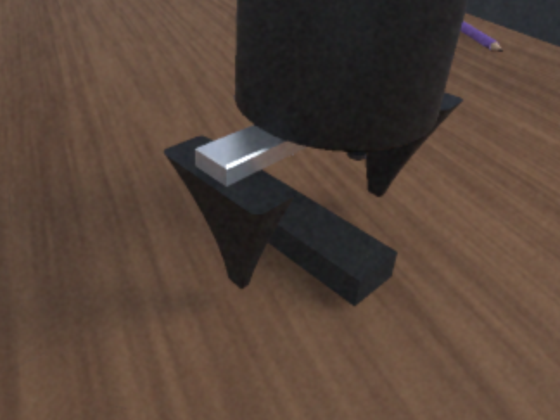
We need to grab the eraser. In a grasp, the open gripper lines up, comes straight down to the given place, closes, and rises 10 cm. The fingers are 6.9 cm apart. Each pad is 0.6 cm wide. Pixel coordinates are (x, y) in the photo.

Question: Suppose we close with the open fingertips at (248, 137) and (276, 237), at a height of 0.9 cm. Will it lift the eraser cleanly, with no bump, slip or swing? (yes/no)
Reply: no
